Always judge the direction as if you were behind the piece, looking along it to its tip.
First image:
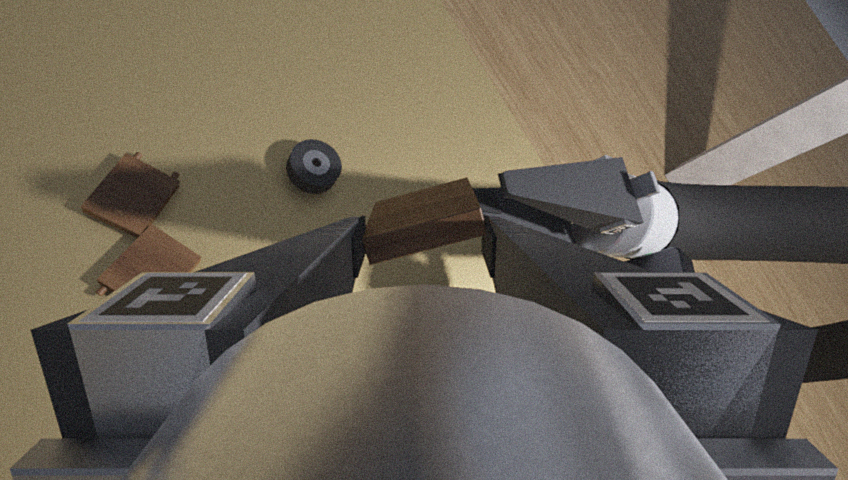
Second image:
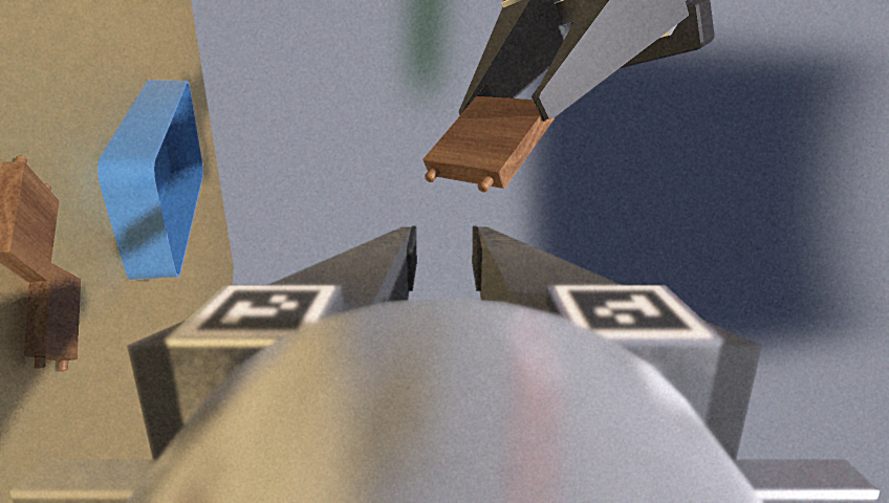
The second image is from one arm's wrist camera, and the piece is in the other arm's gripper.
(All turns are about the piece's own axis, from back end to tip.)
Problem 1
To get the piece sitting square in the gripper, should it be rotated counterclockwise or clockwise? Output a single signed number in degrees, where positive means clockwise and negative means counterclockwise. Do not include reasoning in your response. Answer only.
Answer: 15.5

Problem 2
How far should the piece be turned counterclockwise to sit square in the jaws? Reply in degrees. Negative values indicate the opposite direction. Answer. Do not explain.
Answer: -15.5
